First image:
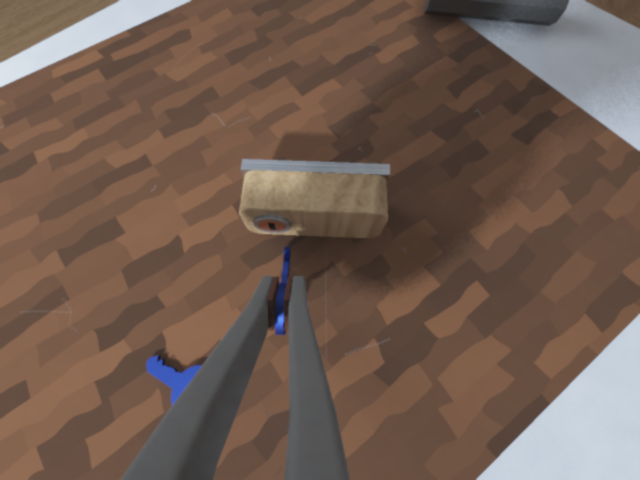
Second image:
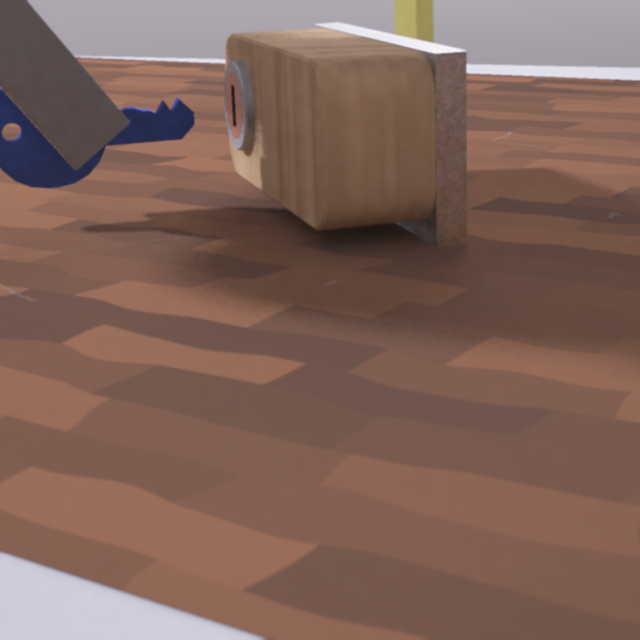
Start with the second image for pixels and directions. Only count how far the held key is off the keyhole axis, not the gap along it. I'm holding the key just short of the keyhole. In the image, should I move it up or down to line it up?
up
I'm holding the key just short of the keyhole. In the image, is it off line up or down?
down
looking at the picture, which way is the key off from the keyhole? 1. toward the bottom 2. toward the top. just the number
1
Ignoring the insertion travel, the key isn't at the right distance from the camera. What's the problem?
It's too close to the camera.
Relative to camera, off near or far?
Near
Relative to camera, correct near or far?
Far
